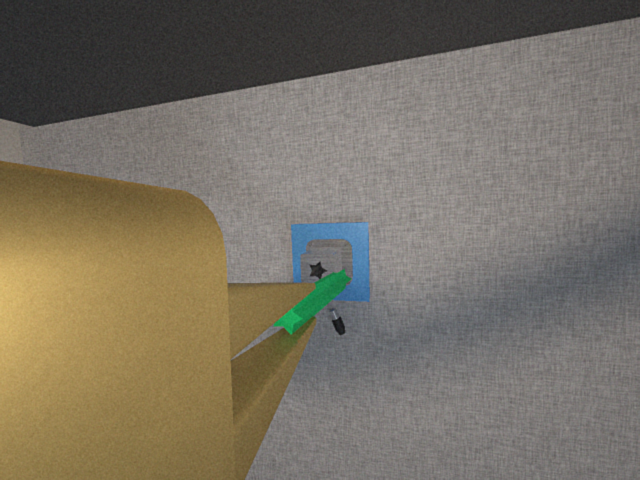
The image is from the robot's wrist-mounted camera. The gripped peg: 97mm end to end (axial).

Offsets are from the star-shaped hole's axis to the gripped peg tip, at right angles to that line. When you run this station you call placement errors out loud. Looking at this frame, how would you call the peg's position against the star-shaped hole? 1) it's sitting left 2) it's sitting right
2
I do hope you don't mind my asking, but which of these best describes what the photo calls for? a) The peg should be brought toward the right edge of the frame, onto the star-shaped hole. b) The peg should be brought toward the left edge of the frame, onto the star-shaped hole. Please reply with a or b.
b
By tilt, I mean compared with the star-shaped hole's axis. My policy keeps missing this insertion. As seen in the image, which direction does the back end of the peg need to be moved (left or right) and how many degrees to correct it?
Right, 8 degrees
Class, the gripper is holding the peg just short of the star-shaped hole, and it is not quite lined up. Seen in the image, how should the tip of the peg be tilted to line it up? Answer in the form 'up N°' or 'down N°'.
up 3°
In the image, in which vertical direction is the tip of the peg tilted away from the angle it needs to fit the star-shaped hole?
Down
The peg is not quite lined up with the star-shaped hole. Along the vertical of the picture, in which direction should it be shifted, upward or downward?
Downward
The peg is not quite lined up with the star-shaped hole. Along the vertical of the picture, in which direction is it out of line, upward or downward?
Upward
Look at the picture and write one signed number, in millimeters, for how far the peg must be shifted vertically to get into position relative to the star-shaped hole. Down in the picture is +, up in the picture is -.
+3 mm
